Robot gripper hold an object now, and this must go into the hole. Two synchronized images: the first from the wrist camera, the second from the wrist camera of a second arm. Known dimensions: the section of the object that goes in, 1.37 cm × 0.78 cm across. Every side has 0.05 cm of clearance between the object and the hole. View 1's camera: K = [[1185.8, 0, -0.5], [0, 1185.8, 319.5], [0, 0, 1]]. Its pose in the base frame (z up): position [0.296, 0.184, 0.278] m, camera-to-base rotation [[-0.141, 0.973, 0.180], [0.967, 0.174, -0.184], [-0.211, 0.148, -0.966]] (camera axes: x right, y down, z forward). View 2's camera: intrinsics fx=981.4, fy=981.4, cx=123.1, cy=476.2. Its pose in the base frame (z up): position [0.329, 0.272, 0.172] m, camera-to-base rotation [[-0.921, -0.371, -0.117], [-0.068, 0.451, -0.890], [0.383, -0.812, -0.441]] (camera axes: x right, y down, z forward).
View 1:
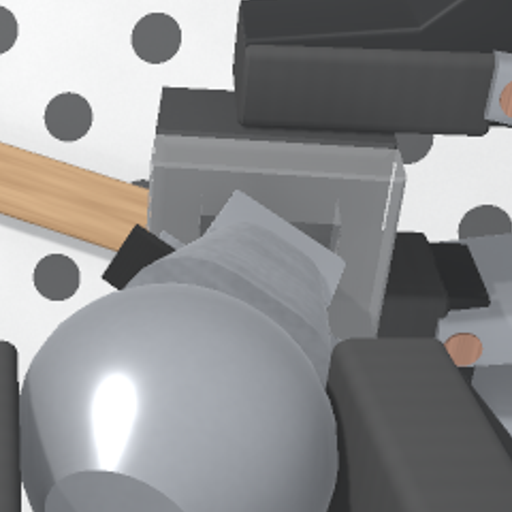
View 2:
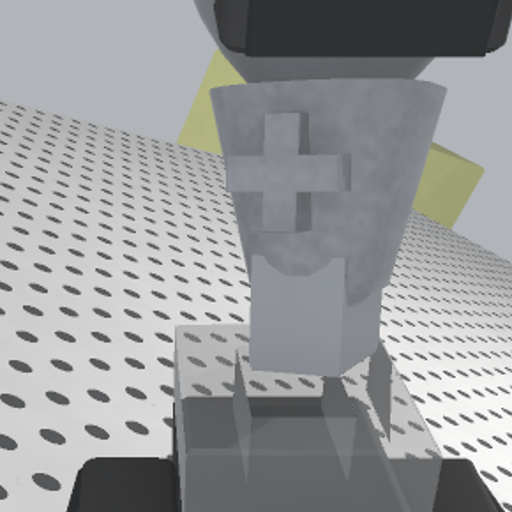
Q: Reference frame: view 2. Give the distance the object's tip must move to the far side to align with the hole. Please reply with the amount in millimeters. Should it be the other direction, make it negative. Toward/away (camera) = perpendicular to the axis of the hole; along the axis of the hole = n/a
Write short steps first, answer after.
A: View 2: tip at (316, 360), hole at (292, 379)
View 1: tip at (272, 249), hole at (265, 256)
Let g be the gap along the axis, d the offset away from view 2's camera, and s the offset to the right in view 2
s ≈ 2.0 mm
In view 2 it looks 1.8 mm out along the axis: 0.9 g + 0.43 d - 0.01 s = 1.8
In view 1 it looks 0.7 mm across the axis (right is positive): -0.95 d + 0.32 s = 0.7
Solving: g = 2.1 mm, d = -0.1 mm
So: 0.1

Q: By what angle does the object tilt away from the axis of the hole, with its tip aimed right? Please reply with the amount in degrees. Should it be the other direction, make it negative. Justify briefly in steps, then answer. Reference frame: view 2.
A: Tip at (316, 360)
20 mm back along its center line: (327, 122)
If it were straight, that would be at (341, 127)
The difference has a component of 13.3 px left
At about 12.59 px/mm, that's 13.3 / 12.59 = 1.1 mm
Its rear end leans asin(1.1 / 20) = 3° that way, so its tip points right
So: 3

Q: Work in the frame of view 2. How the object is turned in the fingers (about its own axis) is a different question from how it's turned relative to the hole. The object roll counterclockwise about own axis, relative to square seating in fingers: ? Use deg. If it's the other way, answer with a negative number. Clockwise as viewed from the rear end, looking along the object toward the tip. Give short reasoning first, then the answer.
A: Across its tip, its midline runs from (276, 357) to (357, 363)
Square in the fingers, that would run from (274, 361) to (358, 360)
So it's rolled about 26° clockwise
So: -26

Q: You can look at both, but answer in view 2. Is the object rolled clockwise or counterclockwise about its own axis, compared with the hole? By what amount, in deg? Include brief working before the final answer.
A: Across its tip, its midline runs from (276, 357) to (357, 363)
Matched to the hole, that would run from (274, 361) to (358, 360)
So it's rolled about 26° clockwise
So: Clockwise, 26°

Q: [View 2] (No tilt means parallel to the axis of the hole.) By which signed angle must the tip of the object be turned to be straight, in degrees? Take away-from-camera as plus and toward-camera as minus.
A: +14°

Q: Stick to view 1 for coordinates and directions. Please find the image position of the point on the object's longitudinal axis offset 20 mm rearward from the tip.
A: (222, 345)

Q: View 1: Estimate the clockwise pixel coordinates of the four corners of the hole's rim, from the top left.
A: (200, 215), (341, 225), (329, 296), (194, 285)

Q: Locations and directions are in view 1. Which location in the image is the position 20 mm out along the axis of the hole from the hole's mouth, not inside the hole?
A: (269, 357)

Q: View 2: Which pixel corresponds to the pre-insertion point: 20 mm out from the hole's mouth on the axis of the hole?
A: (313, 152)

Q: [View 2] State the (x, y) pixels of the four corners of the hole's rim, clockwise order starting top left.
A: (236, 345), (327, 345), (356, 417), (251, 417)

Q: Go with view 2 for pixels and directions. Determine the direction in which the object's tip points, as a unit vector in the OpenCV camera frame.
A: [0.01, 0.96, 0.30]

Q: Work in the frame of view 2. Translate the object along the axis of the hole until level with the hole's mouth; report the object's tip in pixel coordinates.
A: (314, 380)

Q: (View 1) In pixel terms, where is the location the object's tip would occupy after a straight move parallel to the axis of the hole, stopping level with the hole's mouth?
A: (271, 240)
